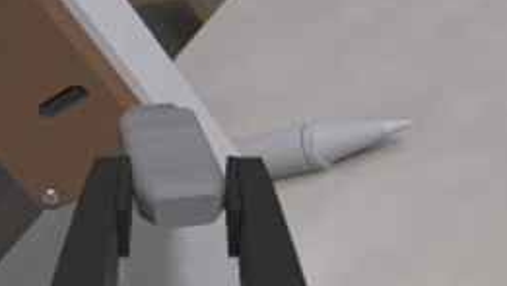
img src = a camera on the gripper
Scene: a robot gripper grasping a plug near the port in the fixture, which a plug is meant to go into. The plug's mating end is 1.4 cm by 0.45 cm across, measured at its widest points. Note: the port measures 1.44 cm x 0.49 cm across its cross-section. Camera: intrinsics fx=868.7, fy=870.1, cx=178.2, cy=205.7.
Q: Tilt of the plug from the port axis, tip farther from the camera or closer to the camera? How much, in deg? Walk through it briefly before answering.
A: Tip at (151, 112)
30 mm back along its center line: (172, 170)
If it were straight, that would be at (148, 184)
The difference has a component of 16.0 px closer to the camera
At about 3.92 px/mm, that's 16.0 / 3.92 = 4.1 mm
Its tail end leans asin(4.1 / 30) = 8° that way, so its tip points farther from the camera
Final answer: 8 degrees farther
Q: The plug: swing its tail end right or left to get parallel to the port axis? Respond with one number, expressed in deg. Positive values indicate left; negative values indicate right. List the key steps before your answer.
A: Tip at (151, 112)
30 mm back along its center line: (172, 170)
If it were straight, that would be at (148, 184)
The difference has a component of 21.7 px right
At about 4.73 px/mm, that's 21.7 / 4.73 = 4.6 mm
Its tail end leans asin(4.6 / 30) = 9° that way, so its tip points left
Final answer: 9
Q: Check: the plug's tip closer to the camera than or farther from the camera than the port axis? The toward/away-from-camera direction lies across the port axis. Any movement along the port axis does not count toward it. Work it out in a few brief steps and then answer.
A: Tip at (151, 112), port at (61, 101)
Gap along the axis ≈ 8.7 mm
Pushed straight in, it lands at (152, 94)
Its miss has a component of 20.4 px closer to the camera
Scale that way ≈ 3.52 px/mm
Offset = 20.4 / 3.52 = 5.8 mm
Final answer: Closer
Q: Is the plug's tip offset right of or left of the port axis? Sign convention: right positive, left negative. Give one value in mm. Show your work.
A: Tip at (151, 112), port at (61, 101)
Gap along the axis ≈ 8.7 mm
Pushed straight in, it lands at (152, 94)
Its miss has a component of 89.5 px right
Scale that way ≈ 4.05 px/mm
Offset = 89.5 / 4.05 = 22.1 mm
Final answer: 22.1
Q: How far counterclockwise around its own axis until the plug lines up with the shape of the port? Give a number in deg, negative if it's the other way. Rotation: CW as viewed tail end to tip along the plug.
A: 33
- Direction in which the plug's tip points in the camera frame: [-0.17, -0.50, 0.85]
